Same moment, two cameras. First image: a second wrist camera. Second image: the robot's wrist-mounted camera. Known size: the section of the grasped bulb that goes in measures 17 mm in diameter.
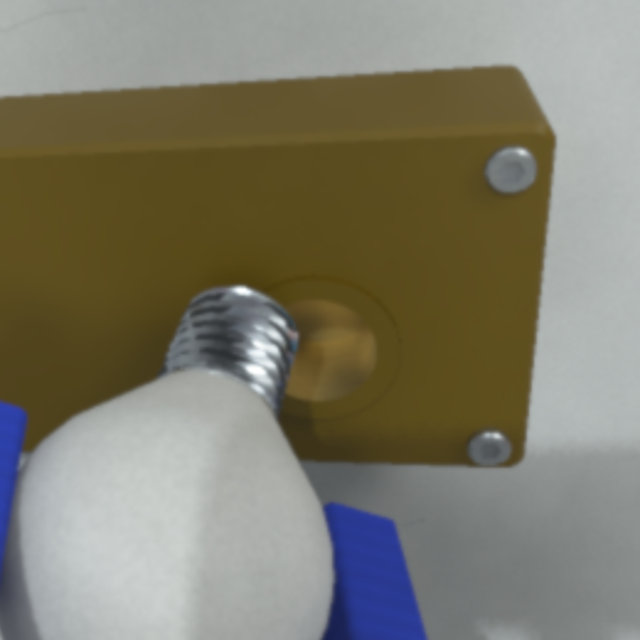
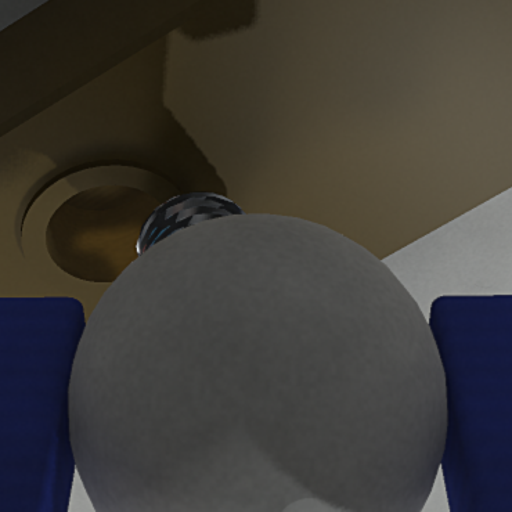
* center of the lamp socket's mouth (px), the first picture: (315, 352)
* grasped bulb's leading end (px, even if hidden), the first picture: (241, 326)
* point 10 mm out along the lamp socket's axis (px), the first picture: (312, 391)
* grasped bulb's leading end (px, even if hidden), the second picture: (196, 244)
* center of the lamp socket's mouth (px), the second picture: (108, 235)
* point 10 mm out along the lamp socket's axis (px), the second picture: (115, 283)
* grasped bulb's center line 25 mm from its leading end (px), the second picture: (230, 332)
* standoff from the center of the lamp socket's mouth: 3.5 mm
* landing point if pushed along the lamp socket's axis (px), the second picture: (192, 228)
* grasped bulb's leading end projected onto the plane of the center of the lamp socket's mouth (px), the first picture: (244, 314)
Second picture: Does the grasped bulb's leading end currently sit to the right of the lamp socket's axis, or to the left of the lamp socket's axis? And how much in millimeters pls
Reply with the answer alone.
11.7 mm right
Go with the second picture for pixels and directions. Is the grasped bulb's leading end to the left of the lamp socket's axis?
no
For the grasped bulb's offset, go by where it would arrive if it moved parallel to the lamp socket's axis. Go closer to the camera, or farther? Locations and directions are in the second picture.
Closer.
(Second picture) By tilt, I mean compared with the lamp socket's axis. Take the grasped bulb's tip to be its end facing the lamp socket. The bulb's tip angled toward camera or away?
away
